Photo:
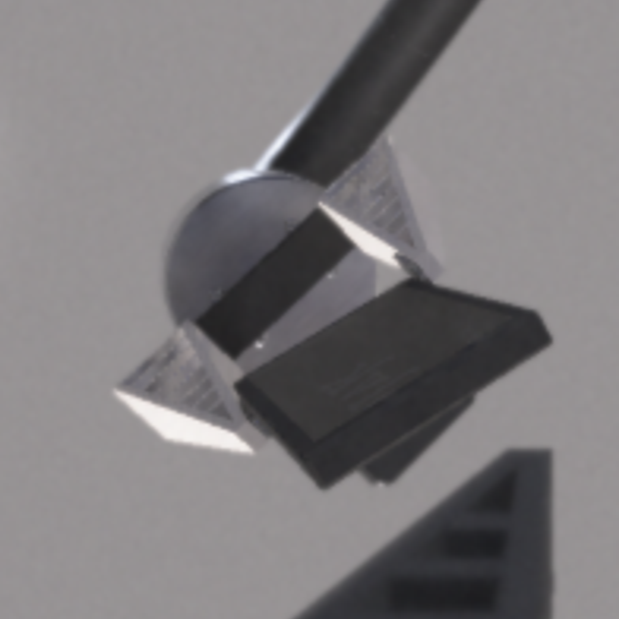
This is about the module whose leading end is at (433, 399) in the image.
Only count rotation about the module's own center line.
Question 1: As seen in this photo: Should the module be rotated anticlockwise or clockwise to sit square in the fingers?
Anticlockwise
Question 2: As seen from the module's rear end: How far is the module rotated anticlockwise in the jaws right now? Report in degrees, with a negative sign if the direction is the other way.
13.5
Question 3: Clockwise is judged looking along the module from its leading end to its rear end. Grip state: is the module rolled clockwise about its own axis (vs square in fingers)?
Yes
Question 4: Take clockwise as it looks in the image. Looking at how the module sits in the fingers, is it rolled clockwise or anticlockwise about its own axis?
Clockwise
